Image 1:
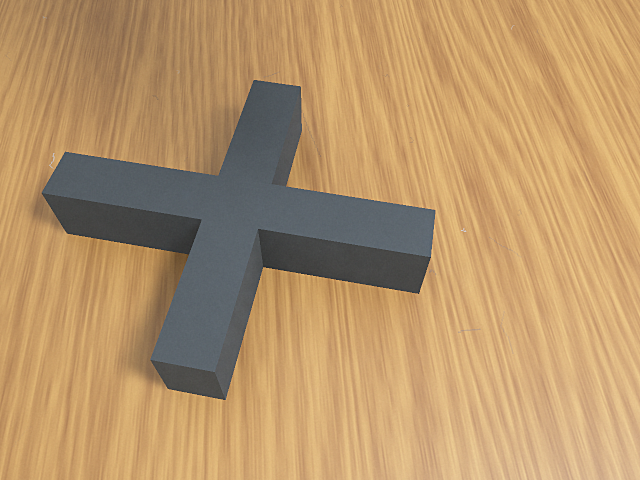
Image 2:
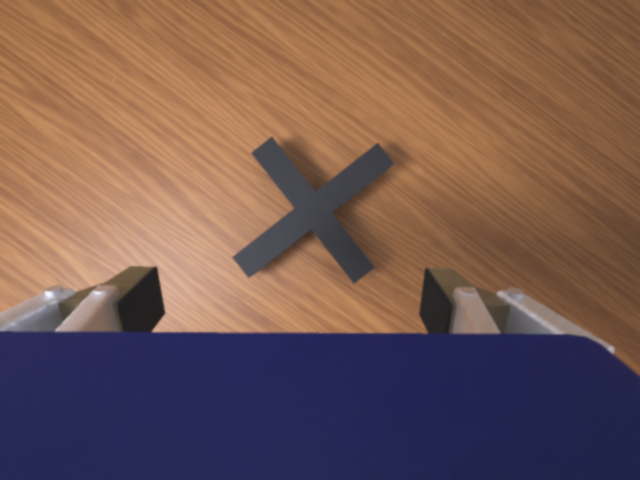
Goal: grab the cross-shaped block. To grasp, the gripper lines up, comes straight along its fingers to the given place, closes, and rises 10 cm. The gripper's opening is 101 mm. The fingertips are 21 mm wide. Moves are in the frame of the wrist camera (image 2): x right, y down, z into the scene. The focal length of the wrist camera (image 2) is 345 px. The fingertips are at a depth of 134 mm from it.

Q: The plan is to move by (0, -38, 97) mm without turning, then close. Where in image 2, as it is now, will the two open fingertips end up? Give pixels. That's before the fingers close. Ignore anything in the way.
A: (228, 212) and (379, 213)

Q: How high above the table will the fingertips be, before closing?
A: 36 mm

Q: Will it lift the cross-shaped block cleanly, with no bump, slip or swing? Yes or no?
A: No

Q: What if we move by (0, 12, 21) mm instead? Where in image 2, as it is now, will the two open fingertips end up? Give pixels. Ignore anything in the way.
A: (183, 311) and (407, 312)

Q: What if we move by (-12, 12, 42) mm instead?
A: (175, 301) and (373, 302)

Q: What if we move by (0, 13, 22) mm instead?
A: (184, 311) and (407, 312)

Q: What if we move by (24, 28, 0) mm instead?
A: (224, 362) and (483, 363)

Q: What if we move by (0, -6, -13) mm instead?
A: (145, 278) and (432, 280)

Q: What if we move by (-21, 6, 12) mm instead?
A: (125, 300) and (364, 301)

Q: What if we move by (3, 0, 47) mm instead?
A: (208, 277) and (400, 278)
